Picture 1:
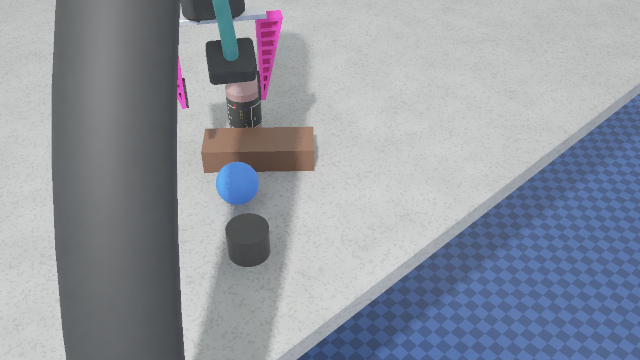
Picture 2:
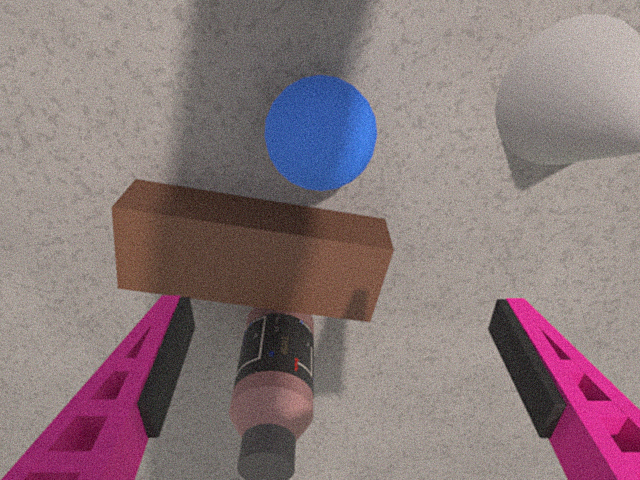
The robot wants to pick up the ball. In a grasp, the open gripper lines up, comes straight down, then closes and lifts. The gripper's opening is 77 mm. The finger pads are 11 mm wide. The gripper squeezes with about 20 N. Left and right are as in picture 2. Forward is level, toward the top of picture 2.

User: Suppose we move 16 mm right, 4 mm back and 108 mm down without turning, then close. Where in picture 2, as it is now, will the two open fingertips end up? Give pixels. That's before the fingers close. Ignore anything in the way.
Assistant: [283, 165] and [445, 167]

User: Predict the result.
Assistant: A finger hits the ball on the way in.

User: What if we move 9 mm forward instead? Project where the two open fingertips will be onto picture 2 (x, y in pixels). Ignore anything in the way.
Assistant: [187, 282] and [499, 284]

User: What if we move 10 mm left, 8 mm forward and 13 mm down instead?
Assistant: [164, 258] and [445, 260]
